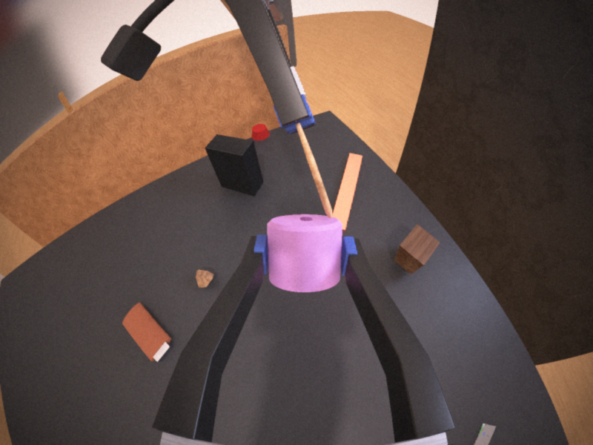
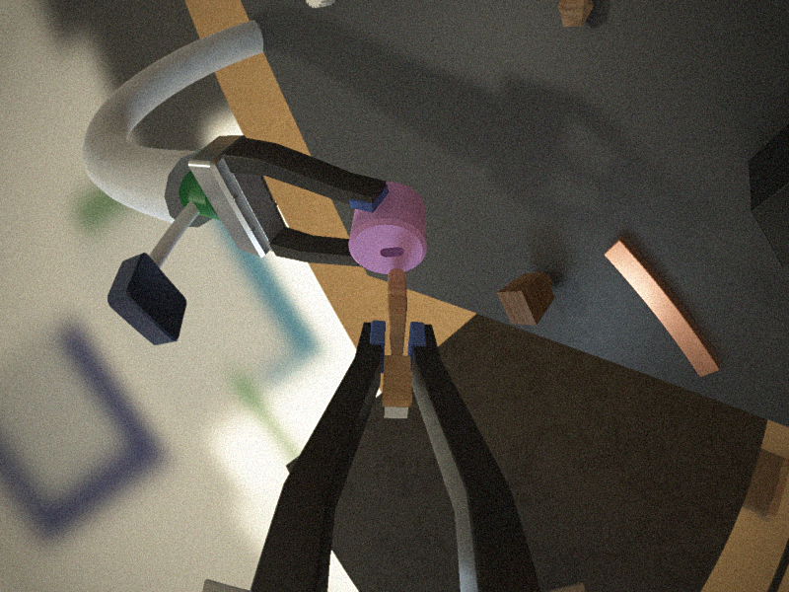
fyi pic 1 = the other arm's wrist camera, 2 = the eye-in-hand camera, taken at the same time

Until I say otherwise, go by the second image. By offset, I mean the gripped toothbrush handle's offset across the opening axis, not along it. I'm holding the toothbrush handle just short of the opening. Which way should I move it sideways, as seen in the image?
Left.
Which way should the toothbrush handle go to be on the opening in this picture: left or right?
left
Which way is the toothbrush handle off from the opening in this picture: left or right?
right
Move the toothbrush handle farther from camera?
No
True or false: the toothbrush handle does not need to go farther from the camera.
True
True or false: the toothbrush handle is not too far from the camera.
False
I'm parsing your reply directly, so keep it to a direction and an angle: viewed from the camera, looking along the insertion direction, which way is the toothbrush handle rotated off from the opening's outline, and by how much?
clockwise 13°
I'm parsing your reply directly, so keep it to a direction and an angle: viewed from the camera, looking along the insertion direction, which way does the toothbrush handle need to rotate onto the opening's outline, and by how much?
counterclockwise 13°
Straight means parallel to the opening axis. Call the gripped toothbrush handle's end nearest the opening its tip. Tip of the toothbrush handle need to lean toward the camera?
Yes
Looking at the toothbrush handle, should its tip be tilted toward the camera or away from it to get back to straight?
toward
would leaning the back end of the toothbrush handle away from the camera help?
yes
